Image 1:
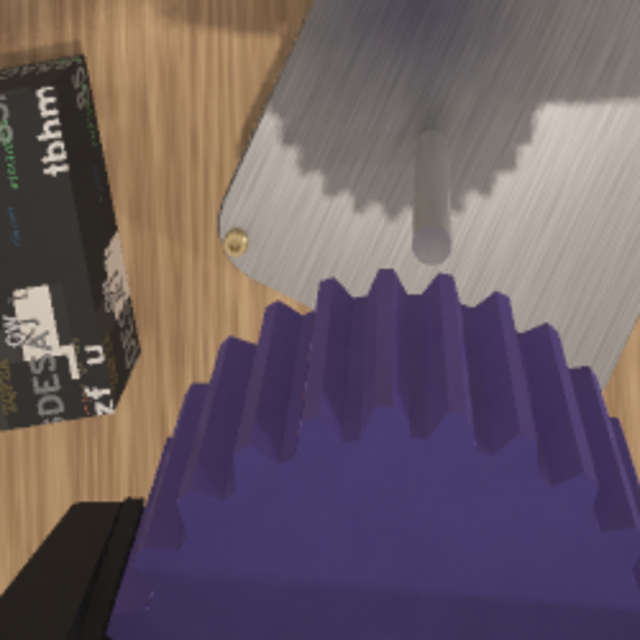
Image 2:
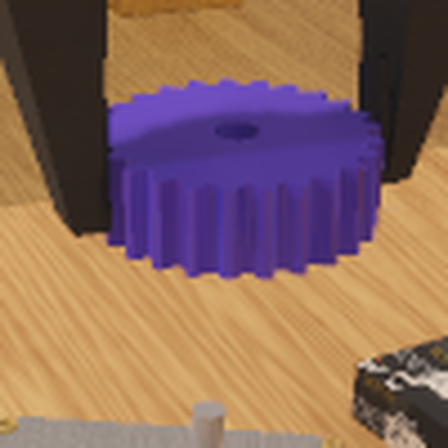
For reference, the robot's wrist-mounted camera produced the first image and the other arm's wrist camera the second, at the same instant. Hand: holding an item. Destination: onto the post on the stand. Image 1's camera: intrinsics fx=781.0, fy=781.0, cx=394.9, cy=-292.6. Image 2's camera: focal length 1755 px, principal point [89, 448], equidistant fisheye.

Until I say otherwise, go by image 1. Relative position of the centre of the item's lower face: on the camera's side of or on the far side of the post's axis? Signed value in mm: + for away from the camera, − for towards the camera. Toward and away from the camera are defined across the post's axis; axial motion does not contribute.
+1.7
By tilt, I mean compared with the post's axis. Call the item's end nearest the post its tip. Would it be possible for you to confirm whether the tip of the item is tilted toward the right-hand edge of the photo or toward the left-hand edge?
It is tilted toward the left-hand edge.
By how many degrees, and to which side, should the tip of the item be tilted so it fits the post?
2° to the right
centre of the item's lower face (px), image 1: [396, 508]
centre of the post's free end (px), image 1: [431, 245]
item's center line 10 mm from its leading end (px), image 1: [396, 625]
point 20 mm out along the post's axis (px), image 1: [432, 357]
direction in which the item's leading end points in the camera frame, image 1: [0.00, 0.00, 1.00]
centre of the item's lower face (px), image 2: [236, 215]
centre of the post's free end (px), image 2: [208, 409]
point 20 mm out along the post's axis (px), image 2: [214, 309]
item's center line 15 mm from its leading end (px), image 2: [237, 133]
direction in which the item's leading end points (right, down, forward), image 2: [0.03, 0.84, 0.54]
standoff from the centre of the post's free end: 36.6 mm
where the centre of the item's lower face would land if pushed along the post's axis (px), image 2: [224, 401]
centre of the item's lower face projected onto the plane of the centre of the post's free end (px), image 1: [406, 255]
